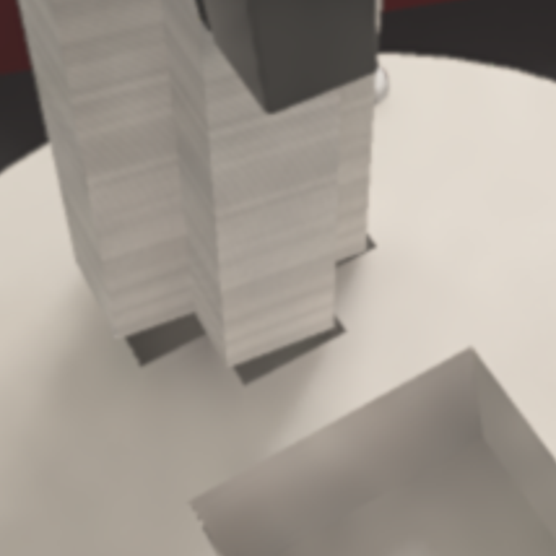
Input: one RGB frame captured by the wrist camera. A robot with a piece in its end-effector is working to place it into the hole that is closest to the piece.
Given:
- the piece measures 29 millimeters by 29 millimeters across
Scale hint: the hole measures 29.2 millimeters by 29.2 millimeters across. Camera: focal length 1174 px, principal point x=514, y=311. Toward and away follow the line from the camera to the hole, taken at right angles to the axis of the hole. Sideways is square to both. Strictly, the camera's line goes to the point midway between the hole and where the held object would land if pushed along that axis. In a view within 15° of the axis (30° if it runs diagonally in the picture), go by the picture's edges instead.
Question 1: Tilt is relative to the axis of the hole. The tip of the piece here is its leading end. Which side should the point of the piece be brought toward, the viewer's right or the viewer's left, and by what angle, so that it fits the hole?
The viewer's right, 12°
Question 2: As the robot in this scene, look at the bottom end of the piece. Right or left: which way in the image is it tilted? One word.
left
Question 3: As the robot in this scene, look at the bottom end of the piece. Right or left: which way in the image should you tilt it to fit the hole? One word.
right
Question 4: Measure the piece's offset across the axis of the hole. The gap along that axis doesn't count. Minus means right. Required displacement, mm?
-1 mm
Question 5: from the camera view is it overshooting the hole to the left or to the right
to the left
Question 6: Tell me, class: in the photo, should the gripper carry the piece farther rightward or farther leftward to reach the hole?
It should carry it farther rightward.
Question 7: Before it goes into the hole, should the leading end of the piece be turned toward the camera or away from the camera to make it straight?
away
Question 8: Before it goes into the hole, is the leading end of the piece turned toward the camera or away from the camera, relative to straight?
toward
